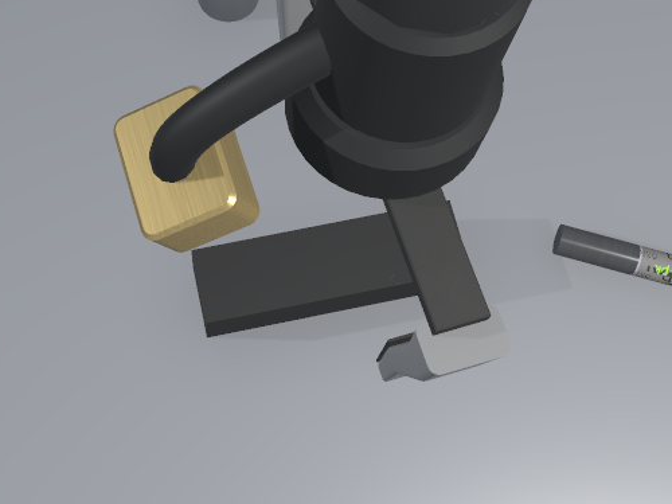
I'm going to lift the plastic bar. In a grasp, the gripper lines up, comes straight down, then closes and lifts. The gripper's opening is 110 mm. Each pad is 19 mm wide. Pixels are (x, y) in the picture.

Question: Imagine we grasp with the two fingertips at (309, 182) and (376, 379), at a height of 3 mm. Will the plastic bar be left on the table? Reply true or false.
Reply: false
